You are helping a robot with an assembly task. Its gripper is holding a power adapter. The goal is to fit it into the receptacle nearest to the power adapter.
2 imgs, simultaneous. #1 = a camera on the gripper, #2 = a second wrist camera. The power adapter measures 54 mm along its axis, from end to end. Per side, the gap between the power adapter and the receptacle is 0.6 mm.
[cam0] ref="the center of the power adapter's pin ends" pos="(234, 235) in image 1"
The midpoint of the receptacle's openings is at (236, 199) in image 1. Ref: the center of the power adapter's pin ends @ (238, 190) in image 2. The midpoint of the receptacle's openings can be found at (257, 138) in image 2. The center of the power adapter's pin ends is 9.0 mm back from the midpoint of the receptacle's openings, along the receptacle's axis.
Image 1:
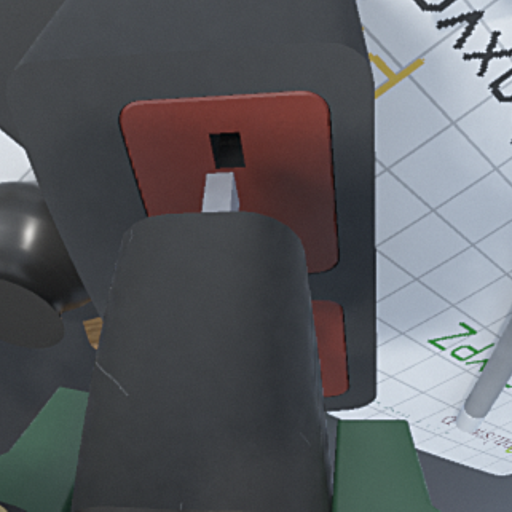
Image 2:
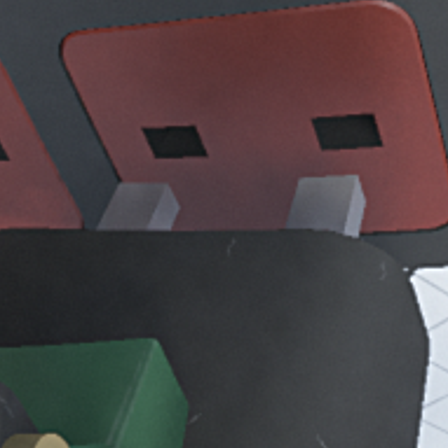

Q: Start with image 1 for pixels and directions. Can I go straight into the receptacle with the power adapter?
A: Yes. It's lined up and straight, so guide it straight in.
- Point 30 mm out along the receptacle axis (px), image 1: (227, 340)
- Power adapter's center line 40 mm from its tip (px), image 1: (227, 462)
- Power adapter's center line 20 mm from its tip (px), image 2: (186, 332)
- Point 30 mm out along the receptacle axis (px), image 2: (182, 338)
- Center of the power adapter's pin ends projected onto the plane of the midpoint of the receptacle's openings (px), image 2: (257, 138)
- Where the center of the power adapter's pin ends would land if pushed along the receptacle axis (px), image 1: (237, 199)
